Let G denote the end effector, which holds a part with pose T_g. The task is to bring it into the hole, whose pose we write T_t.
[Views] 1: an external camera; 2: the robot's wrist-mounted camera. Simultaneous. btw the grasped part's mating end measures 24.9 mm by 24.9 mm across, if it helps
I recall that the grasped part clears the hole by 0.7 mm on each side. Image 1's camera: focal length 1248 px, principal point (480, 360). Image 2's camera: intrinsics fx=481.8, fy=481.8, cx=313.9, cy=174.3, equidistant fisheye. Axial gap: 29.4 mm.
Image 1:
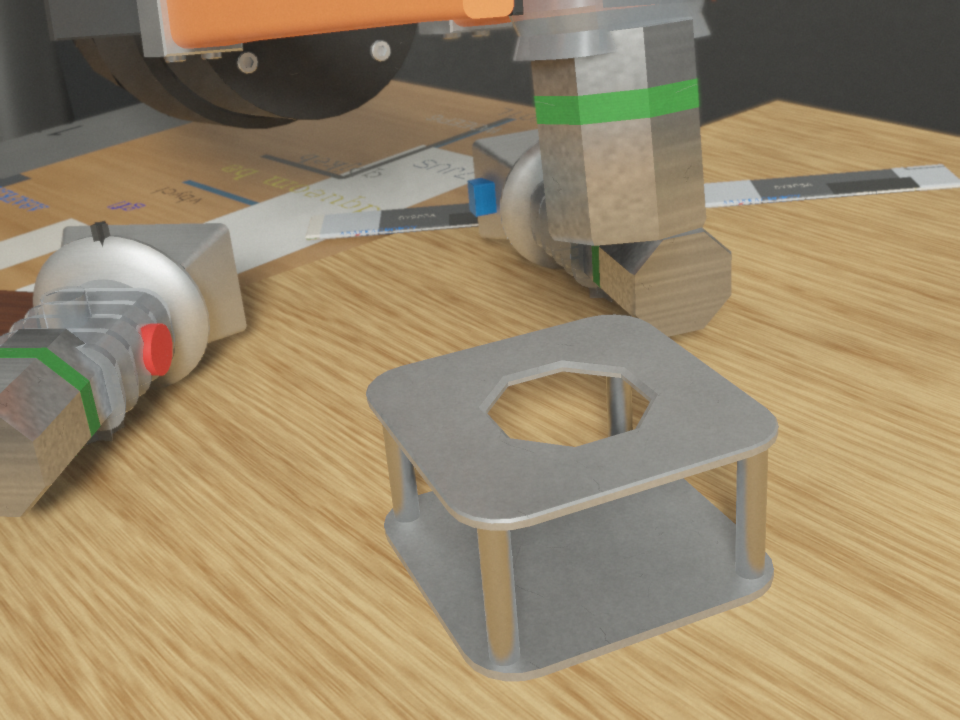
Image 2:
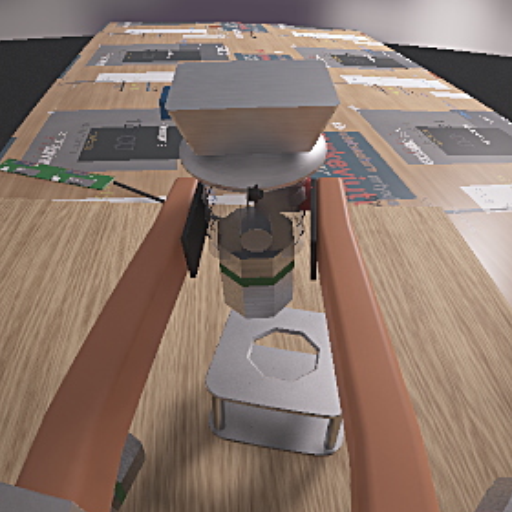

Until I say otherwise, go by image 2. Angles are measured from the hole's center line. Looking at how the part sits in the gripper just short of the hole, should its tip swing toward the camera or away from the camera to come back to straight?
Its tip should swing 9.9° toward the camera.
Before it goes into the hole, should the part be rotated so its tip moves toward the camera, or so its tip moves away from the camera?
It should be rotated so its tip moves toward the camera.
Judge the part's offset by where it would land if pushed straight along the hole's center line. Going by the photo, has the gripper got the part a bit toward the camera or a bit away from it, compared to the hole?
A bit away from the camera, 2.8 mm.
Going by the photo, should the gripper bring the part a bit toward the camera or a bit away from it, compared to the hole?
A bit toward the camera, 2.8 mm.
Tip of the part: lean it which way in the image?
Left
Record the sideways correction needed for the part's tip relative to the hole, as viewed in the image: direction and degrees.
Left, 3.1°
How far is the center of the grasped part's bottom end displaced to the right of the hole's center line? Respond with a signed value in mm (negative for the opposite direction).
-11.7
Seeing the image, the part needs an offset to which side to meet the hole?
The right
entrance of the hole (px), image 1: (568, 400)
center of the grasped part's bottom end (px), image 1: (628, 227)
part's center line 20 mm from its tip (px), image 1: (617, 103)
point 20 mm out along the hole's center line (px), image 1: (562, 294)
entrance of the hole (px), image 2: (283, 353)
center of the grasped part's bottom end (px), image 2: (258, 292)
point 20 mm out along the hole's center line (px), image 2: (287, 318)
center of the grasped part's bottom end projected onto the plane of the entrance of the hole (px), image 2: (255, 346)
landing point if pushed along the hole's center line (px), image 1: (632, 386)
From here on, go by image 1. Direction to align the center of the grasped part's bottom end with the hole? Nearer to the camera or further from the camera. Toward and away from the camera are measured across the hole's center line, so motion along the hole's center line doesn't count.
nearer
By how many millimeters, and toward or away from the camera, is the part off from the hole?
4.3 mm away from the camera.
